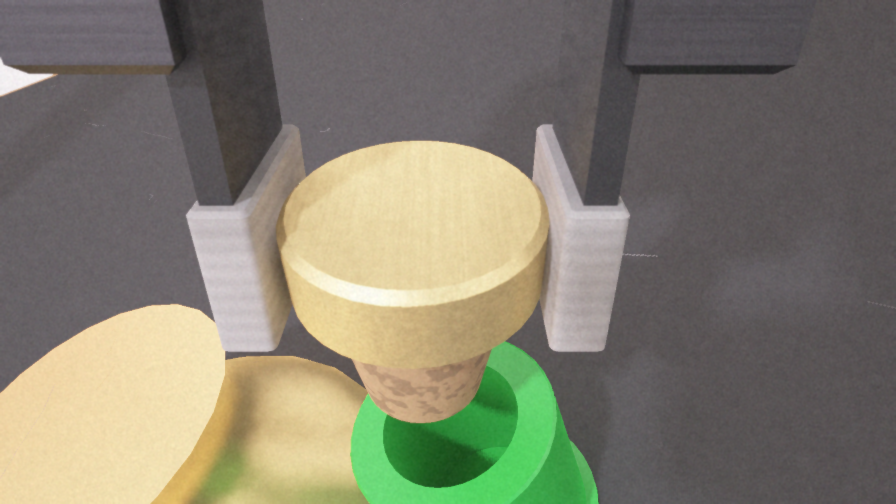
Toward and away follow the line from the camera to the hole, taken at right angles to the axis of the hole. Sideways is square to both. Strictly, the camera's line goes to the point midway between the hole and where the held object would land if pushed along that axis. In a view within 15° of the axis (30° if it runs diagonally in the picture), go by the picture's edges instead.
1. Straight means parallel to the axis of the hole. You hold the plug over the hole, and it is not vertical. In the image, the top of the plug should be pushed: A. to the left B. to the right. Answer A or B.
A
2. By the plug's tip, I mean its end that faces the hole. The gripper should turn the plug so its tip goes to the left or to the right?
So the tip goes to the right.
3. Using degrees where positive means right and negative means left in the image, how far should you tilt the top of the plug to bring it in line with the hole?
-16°
